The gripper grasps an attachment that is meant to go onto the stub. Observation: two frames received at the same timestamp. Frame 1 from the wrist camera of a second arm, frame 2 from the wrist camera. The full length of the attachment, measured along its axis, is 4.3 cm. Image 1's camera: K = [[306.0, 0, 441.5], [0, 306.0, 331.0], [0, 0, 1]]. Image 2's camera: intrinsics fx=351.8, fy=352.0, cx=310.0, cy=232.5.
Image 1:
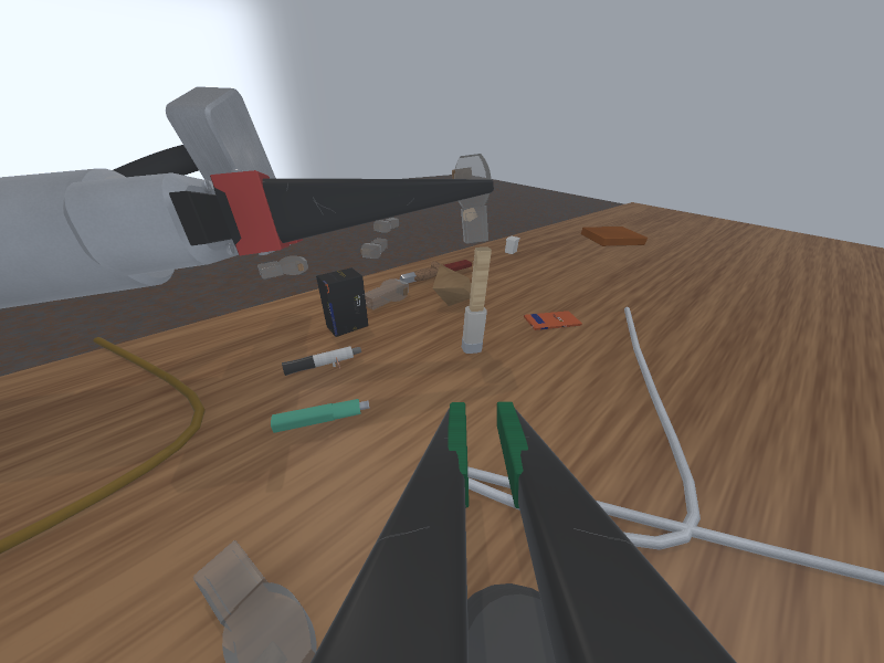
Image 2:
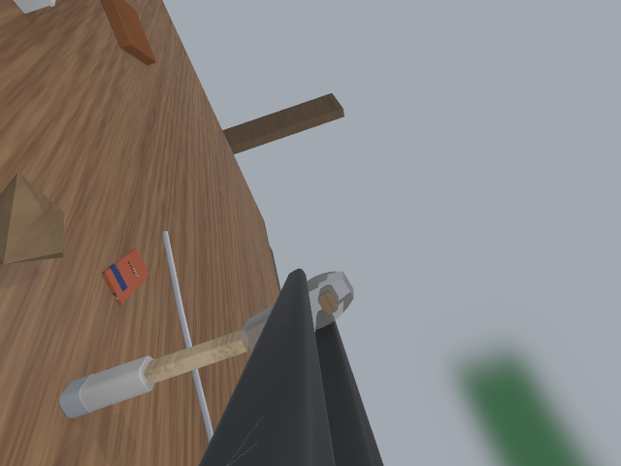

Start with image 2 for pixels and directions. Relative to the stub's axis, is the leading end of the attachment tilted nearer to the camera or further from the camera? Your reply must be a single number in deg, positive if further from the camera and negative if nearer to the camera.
12
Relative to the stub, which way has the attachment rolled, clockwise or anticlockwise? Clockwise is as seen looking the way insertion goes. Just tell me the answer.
Clockwise
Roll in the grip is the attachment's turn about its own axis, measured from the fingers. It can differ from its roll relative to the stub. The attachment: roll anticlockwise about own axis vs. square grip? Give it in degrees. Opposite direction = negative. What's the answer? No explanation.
-11
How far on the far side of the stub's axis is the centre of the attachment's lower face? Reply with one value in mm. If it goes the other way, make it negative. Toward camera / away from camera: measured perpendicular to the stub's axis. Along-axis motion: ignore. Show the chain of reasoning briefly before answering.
Image 2: leading end at (250, 337), stub at (245, 340)
Image 1: leading end at (475, 241), stub at (483, 248)
Let g be the gap along the axis, d the offset away from image 2's camera, and s the offset downward in image 2
s ≈ -0.4 mm
In image 2 it looks 2.4 mm out along the axis: 0.97 g + 0.26 d = 2.4
In image 1 it looks -4.6 mm across the axis (right is positive): 0.99 d - 0.13 s = -4.6
Solving: g = 3.7 mm, d = -4.7 mm
Final answer: -4.7
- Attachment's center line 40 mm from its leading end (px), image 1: (470, 162)
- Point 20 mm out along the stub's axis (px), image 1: (487, 212)
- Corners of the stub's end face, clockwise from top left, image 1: (474, 247), (488, 246), (492, 250), (478, 251)
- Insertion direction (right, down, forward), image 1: [-0.04, 0.83, 0.56]
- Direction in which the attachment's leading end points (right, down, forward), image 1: [0.12, 0.92, 0.38]
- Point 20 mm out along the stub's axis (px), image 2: (292, 323)
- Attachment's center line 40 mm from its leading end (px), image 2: (341, 287)
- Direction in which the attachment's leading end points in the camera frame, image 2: [-0.85, 0.50, 0.17]
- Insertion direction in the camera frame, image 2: [-0.95, 0.32, 0.00]
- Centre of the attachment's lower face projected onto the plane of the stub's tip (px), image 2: (241, 340)
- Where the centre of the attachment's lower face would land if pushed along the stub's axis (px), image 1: (475, 247)
